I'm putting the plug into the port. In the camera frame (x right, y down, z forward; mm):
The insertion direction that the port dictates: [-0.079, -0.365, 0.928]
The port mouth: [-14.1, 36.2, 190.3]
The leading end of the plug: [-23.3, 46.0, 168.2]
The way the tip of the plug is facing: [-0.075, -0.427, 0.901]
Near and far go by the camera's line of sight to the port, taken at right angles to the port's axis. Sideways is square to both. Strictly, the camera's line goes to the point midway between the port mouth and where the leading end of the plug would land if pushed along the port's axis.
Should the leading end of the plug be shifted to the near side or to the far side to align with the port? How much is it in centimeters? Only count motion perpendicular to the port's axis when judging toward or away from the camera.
Near side, 0.17 cm

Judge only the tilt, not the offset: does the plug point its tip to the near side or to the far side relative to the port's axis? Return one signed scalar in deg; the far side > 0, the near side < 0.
-4

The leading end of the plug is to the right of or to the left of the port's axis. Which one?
Left
